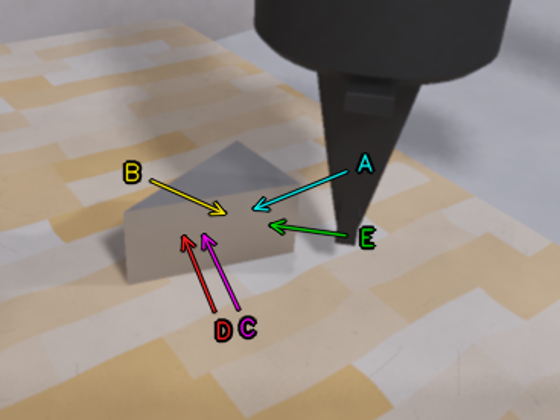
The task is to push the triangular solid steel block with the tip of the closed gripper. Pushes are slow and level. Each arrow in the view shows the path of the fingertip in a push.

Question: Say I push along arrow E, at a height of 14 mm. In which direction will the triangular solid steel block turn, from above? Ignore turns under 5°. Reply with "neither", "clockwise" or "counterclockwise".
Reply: neither
